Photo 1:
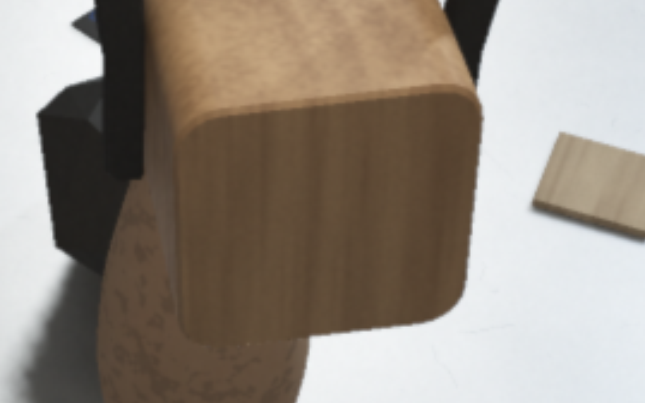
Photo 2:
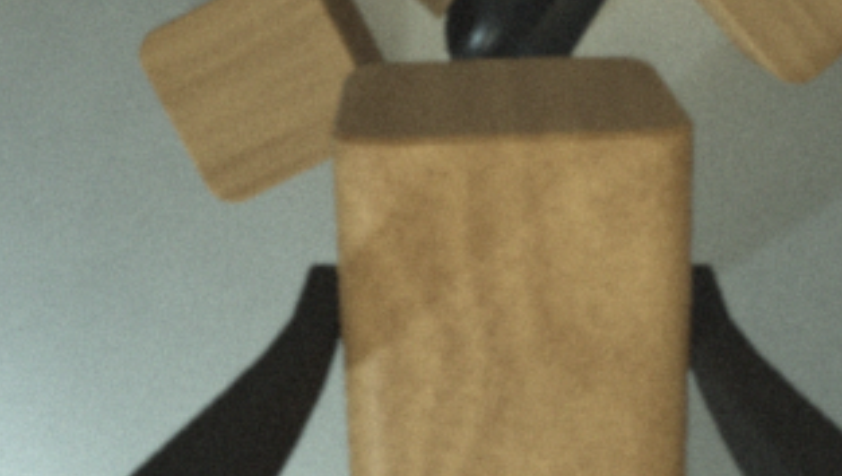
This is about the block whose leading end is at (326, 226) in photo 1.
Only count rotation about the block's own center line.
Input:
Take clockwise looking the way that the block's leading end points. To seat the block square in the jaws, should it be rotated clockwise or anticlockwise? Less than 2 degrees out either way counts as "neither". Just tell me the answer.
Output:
Anticlockwise

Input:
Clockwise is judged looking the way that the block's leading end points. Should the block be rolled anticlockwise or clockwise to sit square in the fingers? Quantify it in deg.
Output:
Anticlockwise, 3 degrees
